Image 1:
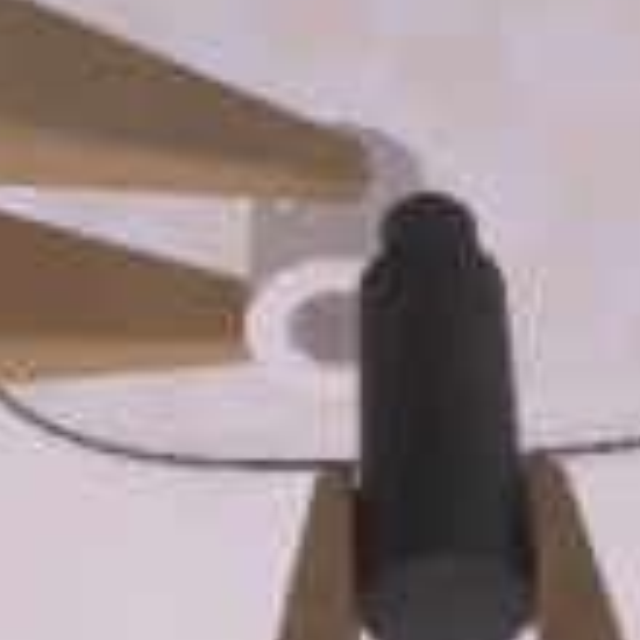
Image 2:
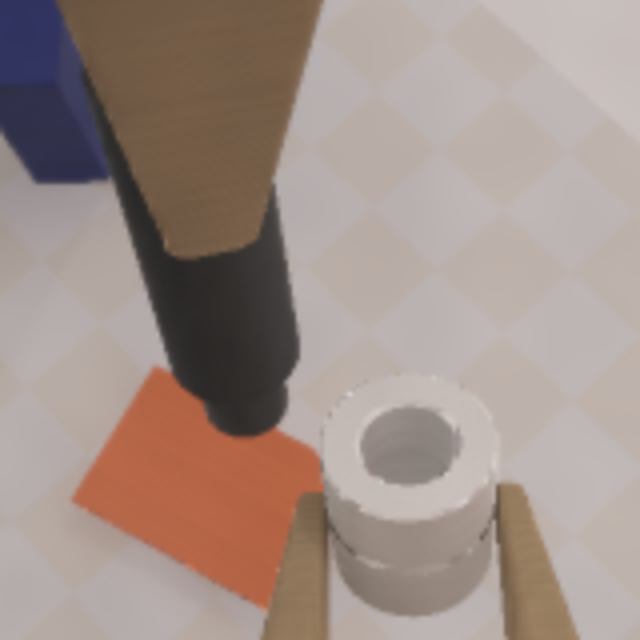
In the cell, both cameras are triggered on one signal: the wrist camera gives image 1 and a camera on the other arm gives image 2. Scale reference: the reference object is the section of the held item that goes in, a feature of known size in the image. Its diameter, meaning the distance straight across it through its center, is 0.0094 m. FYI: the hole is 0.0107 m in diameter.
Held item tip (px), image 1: (428,227)
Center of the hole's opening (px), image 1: (340,332)
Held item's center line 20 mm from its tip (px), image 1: (435,377)
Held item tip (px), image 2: (247,405)
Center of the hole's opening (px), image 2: (408,442)
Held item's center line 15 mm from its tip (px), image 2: (226,315)
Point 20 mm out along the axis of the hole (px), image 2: (402,321)
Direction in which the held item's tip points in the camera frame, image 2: [0.05, 0.60, 0.80]
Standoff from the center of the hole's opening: 2 mm
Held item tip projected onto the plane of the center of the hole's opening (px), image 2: (250,417)
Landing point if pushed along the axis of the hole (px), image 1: (427,213)

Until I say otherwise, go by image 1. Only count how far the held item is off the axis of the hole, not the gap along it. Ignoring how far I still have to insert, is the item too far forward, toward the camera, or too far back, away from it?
It's too far forward.
